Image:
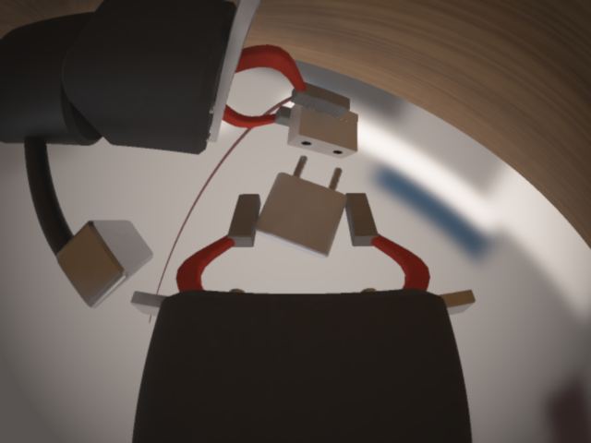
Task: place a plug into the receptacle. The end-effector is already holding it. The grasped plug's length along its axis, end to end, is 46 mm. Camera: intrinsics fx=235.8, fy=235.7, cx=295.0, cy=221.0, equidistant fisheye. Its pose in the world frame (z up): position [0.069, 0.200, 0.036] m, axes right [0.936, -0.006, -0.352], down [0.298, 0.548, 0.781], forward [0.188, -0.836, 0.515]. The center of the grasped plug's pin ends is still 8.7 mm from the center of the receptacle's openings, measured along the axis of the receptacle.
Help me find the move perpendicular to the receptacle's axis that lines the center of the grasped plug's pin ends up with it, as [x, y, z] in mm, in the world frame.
[-0.1, -0.1, 0.1]
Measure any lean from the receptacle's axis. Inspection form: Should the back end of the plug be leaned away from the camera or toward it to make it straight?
The back end should be leaned 12° away from the camera.
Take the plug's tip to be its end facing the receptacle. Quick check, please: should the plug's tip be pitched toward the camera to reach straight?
Yes
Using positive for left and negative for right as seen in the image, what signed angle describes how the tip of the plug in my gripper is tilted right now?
-14°
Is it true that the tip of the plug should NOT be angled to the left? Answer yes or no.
no
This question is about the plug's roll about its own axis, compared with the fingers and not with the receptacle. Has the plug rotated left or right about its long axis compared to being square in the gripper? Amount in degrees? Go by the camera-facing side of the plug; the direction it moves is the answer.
right, 3 deg
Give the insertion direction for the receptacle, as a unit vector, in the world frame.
[-0.19, -0.60, -0.77]
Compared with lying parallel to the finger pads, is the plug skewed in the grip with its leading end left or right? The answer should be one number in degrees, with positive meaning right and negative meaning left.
+21
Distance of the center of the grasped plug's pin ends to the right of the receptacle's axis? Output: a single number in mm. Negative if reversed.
+0.1
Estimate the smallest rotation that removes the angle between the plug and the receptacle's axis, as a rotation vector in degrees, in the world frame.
[7, 13, -12]
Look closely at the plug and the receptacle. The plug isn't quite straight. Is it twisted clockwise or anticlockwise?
anticlockwise
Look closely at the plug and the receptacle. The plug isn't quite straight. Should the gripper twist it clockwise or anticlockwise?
clockwise
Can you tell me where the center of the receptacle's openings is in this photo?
[322, 147]
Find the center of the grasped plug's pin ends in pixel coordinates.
[321, 163]
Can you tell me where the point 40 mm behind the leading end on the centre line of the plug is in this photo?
[294, 233]
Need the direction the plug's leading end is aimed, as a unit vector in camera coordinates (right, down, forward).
[0.35, -0.90, 0.25]
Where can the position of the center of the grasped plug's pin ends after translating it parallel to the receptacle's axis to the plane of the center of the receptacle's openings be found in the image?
[322, 147]
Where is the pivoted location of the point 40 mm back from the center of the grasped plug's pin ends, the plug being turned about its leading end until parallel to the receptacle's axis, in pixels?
[315, 240]
